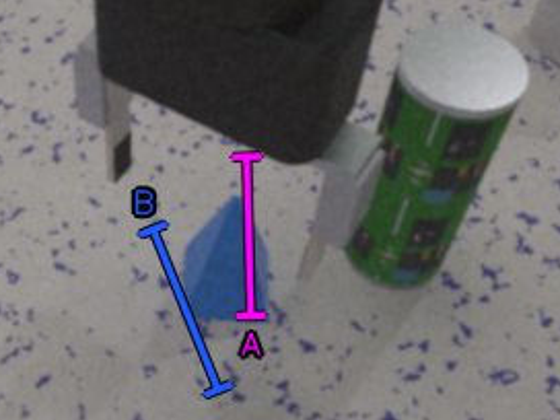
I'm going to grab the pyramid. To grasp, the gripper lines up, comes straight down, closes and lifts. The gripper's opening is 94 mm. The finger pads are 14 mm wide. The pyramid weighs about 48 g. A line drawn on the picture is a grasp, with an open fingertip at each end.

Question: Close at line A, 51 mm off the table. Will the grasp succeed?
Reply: Yes.
